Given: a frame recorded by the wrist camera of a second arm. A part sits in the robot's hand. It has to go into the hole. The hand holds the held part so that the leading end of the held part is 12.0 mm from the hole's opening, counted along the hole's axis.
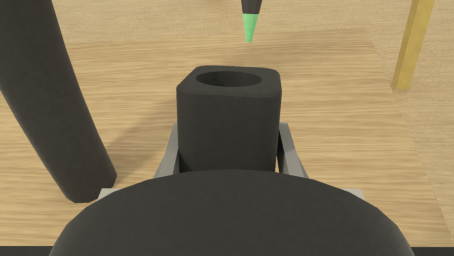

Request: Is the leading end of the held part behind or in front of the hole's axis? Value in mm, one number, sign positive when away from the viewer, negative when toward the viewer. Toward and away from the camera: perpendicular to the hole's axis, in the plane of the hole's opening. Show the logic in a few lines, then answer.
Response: Leading end at [248, 42], hole at [228, 78]
Gap along the axis ≈ 12.0 mm
Pushed straight in, it lands at [247, 80]
Its miss has a component of 2.0 px toward the viewer
Scale that way ≈ 0.73 px/mm
Offset = 2.0 / 0.73 = 2.7 mm
Answer: -2.7
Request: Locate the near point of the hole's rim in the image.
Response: [227, 86]
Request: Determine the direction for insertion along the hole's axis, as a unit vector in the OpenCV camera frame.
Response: [-0.02, 0.93, 0.37]
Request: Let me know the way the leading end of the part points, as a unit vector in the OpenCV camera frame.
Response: [-0.04, 0.93, 0.35]
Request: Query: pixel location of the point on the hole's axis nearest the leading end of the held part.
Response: [229, 40]
